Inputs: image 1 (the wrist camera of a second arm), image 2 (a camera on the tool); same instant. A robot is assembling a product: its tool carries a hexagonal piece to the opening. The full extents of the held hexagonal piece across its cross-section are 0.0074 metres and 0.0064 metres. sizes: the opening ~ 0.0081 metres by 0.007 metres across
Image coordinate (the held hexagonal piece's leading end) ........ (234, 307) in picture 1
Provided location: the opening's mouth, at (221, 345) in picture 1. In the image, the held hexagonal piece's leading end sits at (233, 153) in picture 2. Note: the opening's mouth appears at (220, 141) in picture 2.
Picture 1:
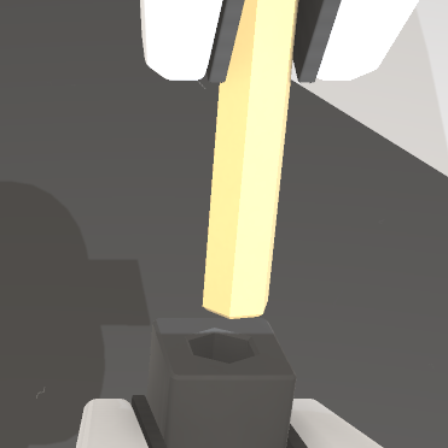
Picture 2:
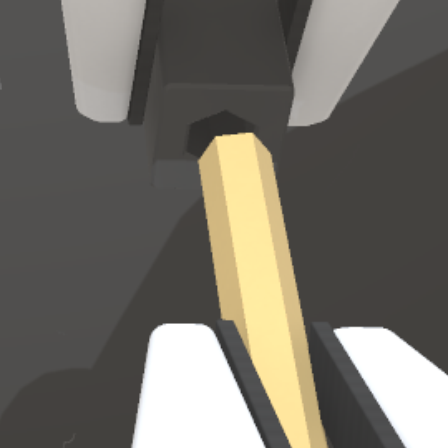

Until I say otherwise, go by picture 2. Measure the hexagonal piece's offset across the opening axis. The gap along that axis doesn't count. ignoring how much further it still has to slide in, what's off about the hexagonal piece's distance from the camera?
it's too close
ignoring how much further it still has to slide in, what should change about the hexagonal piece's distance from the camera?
make it farther
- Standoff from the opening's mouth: 0.007 m
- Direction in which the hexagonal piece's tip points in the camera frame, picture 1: [0.02, 0.90, 0.44]
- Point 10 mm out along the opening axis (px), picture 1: (230, 265)
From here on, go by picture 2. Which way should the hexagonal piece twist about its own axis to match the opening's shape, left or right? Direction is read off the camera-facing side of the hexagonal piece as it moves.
Left
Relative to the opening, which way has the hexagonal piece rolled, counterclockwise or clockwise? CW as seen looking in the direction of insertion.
Clockwise
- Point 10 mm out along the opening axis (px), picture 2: (230, 205)
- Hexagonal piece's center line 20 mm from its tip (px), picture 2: (258, 298)
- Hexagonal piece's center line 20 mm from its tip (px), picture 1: (251, 128)
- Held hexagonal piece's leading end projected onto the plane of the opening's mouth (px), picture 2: (227, 110)
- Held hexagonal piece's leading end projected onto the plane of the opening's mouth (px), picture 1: (228, 363)
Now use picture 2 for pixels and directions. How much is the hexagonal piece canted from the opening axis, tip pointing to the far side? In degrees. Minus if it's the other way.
-1
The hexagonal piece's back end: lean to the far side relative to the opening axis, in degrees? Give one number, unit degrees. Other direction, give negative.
1
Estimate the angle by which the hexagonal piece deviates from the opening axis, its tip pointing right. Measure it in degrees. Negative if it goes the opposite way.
-1
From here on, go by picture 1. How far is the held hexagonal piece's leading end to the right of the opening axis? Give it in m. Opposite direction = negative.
0.001
